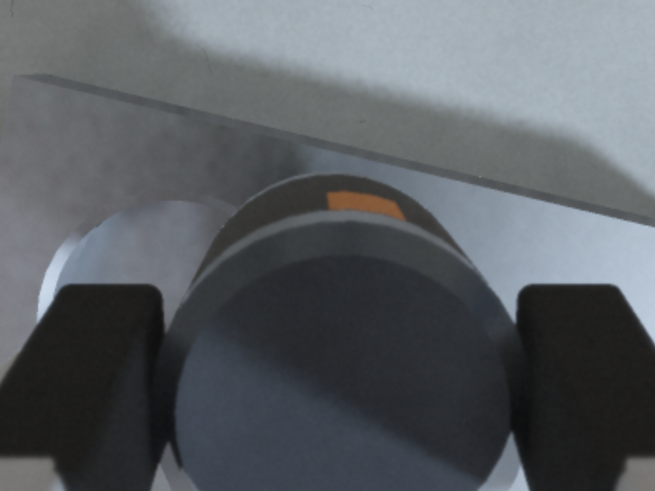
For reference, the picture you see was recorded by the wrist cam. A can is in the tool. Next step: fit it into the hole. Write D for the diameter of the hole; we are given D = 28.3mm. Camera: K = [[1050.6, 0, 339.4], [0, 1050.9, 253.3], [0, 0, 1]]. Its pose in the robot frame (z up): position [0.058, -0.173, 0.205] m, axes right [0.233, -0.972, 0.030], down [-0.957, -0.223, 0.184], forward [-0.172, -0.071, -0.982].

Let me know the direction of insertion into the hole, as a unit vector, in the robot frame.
[0.00, 0.00, -1.00]
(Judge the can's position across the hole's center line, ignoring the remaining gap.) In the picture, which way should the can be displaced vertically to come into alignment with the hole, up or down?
Down
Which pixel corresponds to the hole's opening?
[173, 324]
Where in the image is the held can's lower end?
[331, 300]
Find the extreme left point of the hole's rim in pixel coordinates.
[49, 325]
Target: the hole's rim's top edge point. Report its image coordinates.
[169, 202]
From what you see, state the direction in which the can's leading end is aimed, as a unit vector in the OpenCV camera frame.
[-0.03, -0.18, 0.98]
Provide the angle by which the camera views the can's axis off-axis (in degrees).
13
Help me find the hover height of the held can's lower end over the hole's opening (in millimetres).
12.1
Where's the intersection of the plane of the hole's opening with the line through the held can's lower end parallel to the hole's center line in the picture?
[329, 276]
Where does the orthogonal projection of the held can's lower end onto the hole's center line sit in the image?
[158, 354]
